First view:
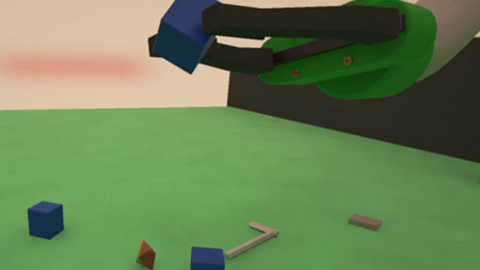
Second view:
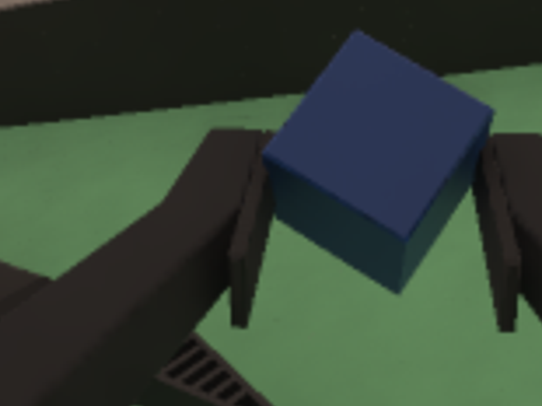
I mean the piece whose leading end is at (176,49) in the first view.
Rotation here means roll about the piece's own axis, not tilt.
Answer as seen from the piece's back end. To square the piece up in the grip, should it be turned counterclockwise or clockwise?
counterclockwise
